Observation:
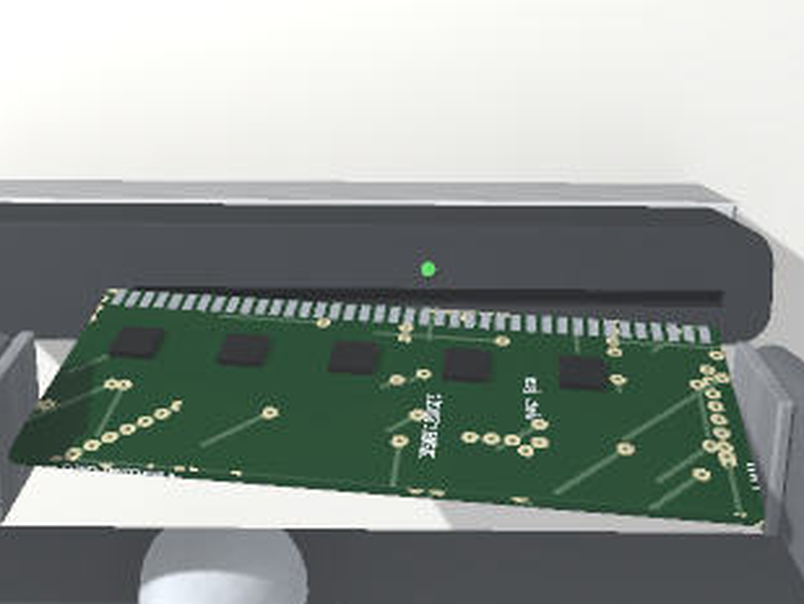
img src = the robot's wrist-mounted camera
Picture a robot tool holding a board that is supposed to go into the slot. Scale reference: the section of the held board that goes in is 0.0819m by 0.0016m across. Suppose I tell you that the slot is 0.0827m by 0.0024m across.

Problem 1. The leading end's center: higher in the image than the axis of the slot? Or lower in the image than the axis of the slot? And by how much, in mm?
0.4 mm lower
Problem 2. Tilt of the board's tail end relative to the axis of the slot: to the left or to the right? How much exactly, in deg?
7° left
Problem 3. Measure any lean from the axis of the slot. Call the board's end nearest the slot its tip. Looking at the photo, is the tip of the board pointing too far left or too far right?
It's pointing too far right.
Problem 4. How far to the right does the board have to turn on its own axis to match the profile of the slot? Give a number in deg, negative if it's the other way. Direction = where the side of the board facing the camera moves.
0
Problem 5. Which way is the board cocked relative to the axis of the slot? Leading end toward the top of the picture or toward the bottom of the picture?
Up
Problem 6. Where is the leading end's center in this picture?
(403, 311)
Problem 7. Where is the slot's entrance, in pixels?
(427, 296)
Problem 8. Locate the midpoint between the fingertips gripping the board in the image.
(383, 397)
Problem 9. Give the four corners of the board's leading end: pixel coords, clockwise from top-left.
(123, 288), (702, 324), (701, 334), (124, 298)
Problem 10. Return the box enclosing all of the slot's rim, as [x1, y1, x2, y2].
[142, 286, 715, 307]
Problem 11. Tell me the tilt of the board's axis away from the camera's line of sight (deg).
35
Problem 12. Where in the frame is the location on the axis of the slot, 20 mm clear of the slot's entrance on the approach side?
(433, 336)
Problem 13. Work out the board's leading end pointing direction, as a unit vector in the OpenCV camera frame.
[0.13, -0.43, 0.89]
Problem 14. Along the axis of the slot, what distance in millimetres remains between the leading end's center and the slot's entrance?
Unclear from nearly end-on: probably 1 to 18 mm. A look from the side would help.
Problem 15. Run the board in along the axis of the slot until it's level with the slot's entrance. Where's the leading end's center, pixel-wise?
(402, 299)
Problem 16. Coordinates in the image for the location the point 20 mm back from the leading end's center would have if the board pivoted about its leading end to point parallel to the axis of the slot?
(405, 354)
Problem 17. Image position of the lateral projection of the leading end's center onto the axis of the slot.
(429, 308)
